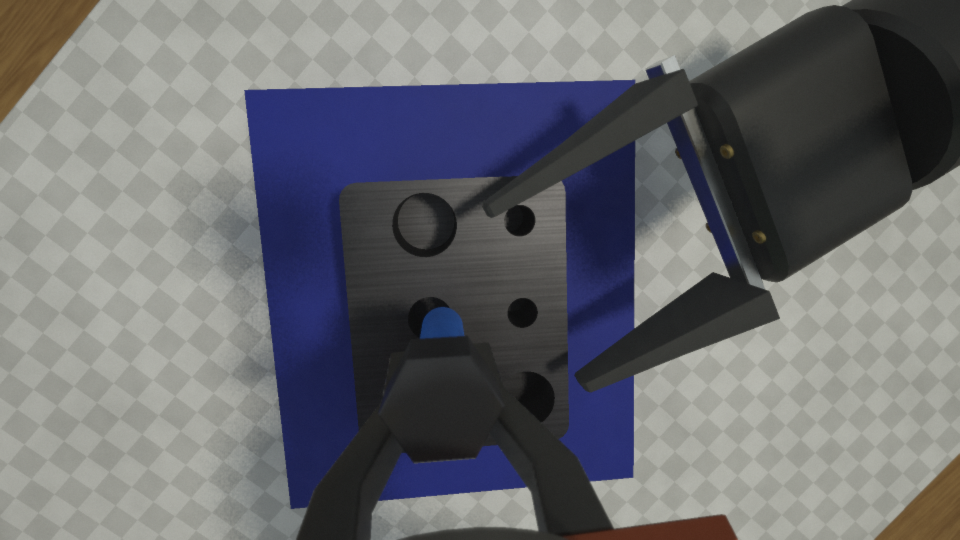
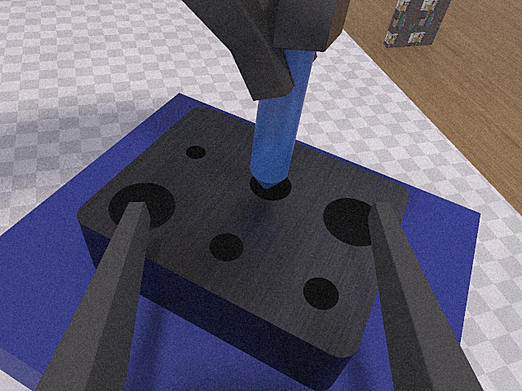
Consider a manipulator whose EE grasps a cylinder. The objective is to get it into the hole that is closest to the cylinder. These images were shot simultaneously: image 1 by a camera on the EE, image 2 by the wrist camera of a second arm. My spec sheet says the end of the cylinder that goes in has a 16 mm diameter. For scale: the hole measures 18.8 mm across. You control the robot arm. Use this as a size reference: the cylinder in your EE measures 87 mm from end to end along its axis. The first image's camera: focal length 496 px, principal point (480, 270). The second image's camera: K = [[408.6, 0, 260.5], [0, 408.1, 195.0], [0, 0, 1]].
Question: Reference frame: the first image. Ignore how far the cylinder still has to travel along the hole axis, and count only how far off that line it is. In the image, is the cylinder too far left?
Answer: No

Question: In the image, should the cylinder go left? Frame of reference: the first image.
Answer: Yes

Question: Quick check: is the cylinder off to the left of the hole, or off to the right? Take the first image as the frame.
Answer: It's off to the right.
